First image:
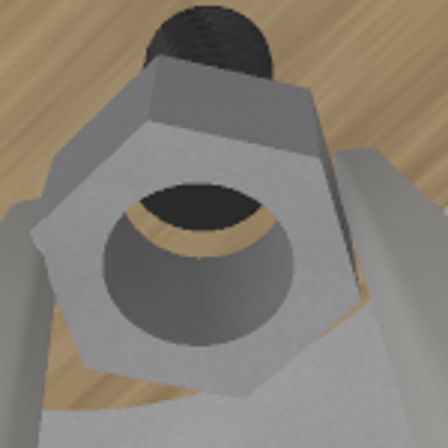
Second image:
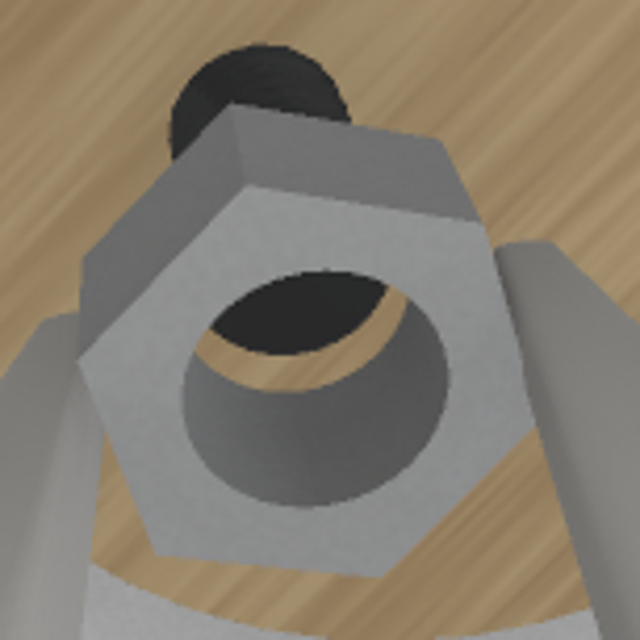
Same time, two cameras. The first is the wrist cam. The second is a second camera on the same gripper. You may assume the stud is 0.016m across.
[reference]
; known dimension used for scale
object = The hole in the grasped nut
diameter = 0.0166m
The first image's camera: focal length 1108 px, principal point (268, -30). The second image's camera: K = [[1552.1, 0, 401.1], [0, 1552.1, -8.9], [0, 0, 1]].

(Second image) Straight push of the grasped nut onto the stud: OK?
Yes. It's lined up and straight, so slide it straight on.
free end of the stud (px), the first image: (202, 168)
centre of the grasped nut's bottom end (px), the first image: (203, 185)
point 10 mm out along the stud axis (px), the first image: (198, 222)
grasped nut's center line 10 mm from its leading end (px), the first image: (199, 243)
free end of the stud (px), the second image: (291, 264)
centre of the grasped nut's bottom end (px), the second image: (293, 287)
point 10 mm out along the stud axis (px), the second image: (307, 335)
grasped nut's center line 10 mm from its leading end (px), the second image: (310, 361)
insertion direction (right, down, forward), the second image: [-0.17, -0.30, 0.94]
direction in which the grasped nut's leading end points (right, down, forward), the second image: [-0.17, -0.30, 0.94]
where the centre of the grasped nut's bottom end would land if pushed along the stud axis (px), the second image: (288, 265)
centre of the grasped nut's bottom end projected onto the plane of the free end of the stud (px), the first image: (204, 168)
